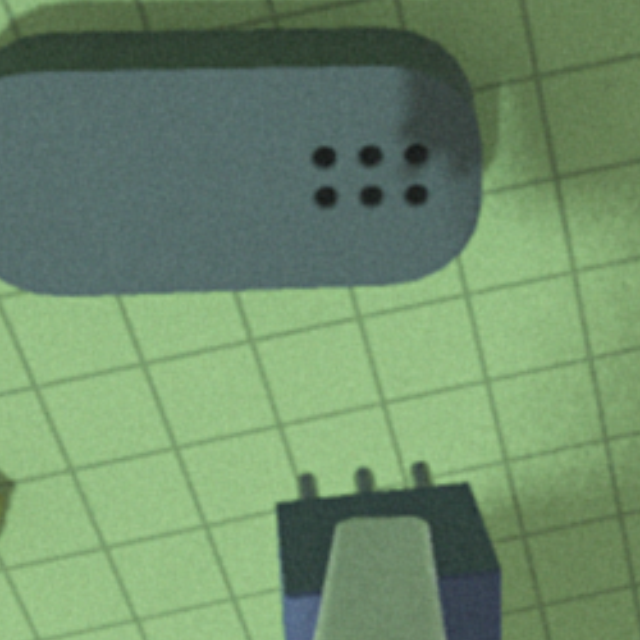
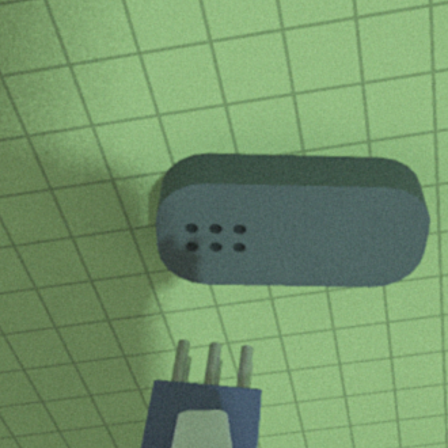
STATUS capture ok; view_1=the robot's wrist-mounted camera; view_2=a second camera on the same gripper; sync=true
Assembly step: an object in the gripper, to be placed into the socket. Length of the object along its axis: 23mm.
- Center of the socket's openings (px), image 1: [371, 177]
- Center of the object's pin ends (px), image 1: [364, 501]
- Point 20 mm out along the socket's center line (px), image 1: [376, 271]
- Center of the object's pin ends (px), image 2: [216, 353]
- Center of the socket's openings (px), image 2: [215, 238]
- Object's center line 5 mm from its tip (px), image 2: [212, 380]
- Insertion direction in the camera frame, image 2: [-0.02, -0.64, 0.77]
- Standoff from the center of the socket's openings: 41.6 mm
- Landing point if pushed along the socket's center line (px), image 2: [223, 198]
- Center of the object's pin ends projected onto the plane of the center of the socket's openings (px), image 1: [357, 260]

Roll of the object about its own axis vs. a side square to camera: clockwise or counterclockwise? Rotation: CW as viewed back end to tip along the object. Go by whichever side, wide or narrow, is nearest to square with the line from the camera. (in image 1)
Clockwise

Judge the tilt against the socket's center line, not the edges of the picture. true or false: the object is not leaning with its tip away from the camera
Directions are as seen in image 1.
false

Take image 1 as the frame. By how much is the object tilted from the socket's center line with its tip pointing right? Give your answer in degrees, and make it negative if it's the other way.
-5

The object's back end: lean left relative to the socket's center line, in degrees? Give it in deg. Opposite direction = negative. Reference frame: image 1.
-5

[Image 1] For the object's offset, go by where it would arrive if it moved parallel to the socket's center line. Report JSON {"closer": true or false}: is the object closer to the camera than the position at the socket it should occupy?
{"closer": false}

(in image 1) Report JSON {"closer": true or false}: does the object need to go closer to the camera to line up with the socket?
{"closer": true}

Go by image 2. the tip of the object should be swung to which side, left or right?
left

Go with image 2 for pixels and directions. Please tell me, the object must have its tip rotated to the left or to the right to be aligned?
To the left.
